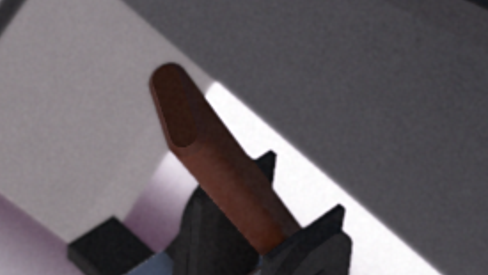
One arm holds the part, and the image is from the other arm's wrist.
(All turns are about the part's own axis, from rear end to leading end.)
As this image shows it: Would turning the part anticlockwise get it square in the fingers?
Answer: yes
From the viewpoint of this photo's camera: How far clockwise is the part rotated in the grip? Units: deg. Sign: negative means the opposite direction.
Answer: 28
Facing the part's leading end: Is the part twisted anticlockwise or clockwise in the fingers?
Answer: clockwise
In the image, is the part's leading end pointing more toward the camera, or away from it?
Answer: toward
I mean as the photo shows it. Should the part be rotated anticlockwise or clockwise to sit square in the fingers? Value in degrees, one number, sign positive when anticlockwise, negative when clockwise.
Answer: 28
